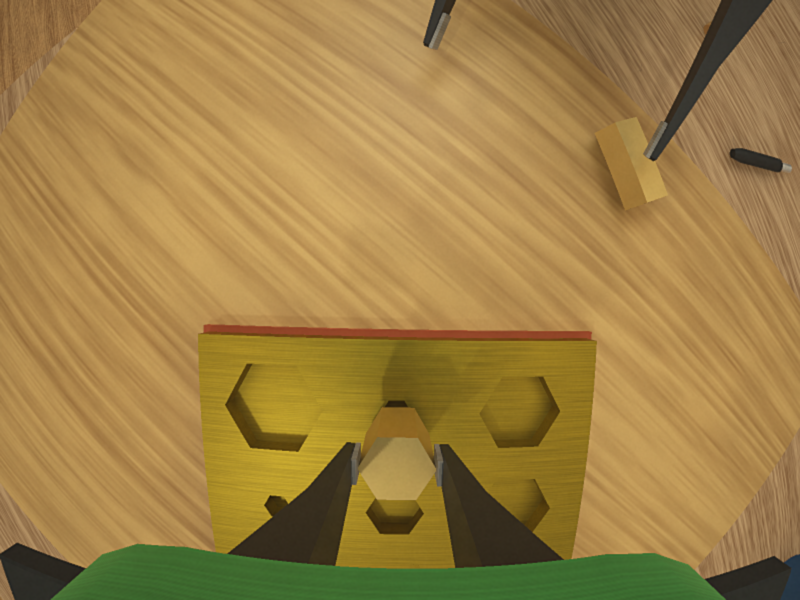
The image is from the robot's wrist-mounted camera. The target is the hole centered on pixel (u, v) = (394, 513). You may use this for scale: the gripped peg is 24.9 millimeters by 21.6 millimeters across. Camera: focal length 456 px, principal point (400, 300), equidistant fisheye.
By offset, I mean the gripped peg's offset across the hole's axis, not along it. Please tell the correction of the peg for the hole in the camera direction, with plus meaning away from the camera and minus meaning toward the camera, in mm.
+39.2 mm
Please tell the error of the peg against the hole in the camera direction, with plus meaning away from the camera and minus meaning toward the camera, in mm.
-39.2 mm
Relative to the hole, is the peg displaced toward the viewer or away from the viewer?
Toward the viewer
